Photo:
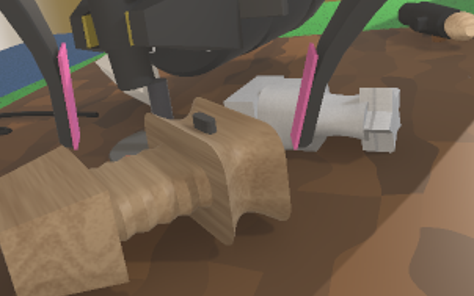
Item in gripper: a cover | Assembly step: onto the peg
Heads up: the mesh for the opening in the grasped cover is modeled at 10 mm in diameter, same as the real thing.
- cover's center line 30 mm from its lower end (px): (117, 17)
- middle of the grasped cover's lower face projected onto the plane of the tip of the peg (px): (137, 85)
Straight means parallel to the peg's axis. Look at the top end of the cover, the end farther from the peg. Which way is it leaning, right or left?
Left
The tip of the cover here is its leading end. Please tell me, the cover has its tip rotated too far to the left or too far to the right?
Too far to the right.
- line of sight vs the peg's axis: 75.8°
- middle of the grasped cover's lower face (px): (136, 83)
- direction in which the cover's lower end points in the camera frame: [0.25, 0.90, 0.35]
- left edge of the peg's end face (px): (146, 82)
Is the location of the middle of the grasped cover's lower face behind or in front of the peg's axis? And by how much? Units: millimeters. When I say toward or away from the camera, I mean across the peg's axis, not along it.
Hard to tell from this view: somewhere between 4.0 mm in front and 8.0 mm behind. I'd look again from closer, or from another side.
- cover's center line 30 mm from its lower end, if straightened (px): (123, 16)
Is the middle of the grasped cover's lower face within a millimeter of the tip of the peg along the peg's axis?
yes
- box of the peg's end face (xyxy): [146, 77, 166, 83]
